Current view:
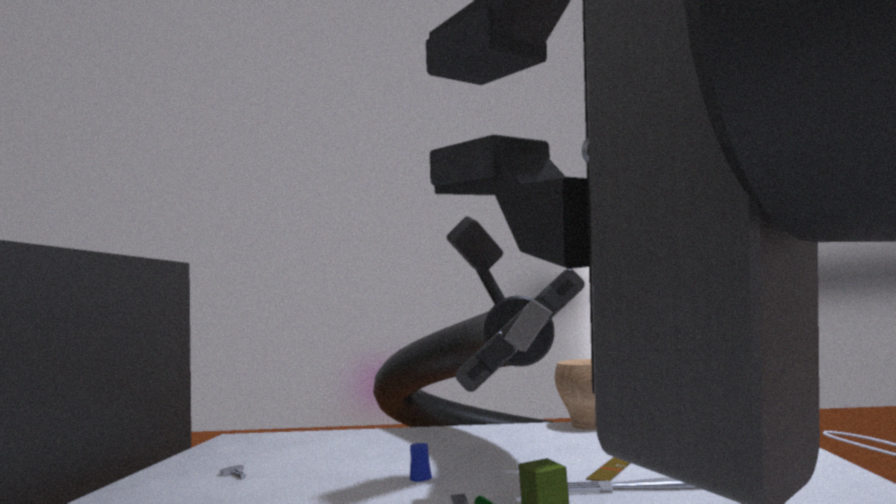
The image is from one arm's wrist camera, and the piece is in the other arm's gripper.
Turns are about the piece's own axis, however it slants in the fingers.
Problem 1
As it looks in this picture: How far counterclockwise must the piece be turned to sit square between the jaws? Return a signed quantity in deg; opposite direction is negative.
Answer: -12
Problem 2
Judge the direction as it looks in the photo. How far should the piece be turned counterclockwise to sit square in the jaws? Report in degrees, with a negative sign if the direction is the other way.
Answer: -12
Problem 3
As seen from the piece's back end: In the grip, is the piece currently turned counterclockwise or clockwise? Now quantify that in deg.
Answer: Clockwise, 12 degrees
